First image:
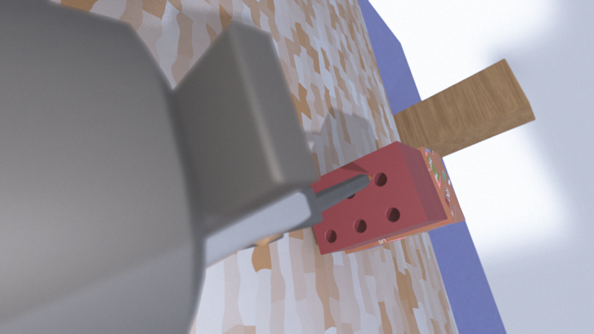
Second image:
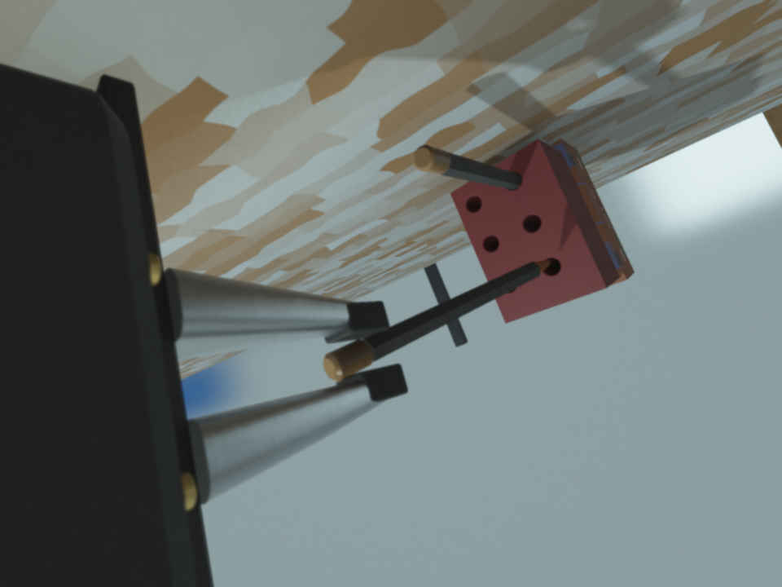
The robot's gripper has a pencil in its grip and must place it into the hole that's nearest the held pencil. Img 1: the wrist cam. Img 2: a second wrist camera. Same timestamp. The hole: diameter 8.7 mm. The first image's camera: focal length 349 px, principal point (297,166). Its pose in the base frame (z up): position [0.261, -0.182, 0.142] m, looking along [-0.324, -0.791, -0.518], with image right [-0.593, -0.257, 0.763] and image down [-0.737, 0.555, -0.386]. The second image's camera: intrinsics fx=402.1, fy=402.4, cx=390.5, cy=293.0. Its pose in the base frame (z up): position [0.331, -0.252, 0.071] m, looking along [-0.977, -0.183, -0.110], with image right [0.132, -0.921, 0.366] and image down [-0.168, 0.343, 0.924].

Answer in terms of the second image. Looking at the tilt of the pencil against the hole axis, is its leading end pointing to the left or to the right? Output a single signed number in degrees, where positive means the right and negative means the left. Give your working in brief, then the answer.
Leading end at (552,260)
50 mm back along its center line: (492,289)
If it were straight, that would be at (516,270)
The difference has a component of 24.9 px to the left
At about 2.57 px/mm, that's 24.9 / 2.57 = 9.7 mm
Its rear end leans asin(9.7 / 50) = 11° that way, so its leading end points to the right
Final answer: 11
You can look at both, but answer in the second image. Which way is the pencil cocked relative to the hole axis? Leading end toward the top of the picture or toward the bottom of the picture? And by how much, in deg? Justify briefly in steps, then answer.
Leading end at (552,260)
50 mm back along its center line: (492,289)
If it were straight, that would be at (516,270)
The difference has a component of 22.3 px toward the bottom of the picture
At about 2.61 px/mm, that's 22.3 / 2.61 = 8.5 mm
Its rear end leans asin(8.5 / 50) = 10° that way, so its leading end points toward the top of the picture
Final answer: Up, 10 degrees
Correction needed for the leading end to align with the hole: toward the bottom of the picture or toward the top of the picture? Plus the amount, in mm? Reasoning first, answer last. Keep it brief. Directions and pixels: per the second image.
Leading end at (552,260), hole at (551,266)
Gap along the axis ≈ 4.7 mm
Pushed straight in, it lands at (554,259)
Its miss has a component of 7.0 px toward the top of the picture
Scale that way ≈ 2.08 px/mm
Offset = 7.0 / 2.08 = 3.4 mm
Final answer: Down, 3.4 mm
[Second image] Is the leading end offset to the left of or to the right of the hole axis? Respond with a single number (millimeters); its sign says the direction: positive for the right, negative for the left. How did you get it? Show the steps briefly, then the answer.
Leading end at (552,260), hole at (551,266)
Gap along the axis ≈ 4.7 mm
Pushed straight in, it lands at (554,259)
Its miss has a component of 3.1 px to the right
Scale that way ≈ 2.18 px/mm
Offset = 3.1 / 2.18 = 1.4 mm
Final answer: 1.4
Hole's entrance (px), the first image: (379,179)
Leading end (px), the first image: (372,176)
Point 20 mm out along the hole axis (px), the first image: (366,176)
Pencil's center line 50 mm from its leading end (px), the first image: (344,189)
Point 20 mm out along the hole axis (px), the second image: (539,270)
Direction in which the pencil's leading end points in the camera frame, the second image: [0.72, -0.28, 0.63]
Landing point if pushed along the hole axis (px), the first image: (375,176)
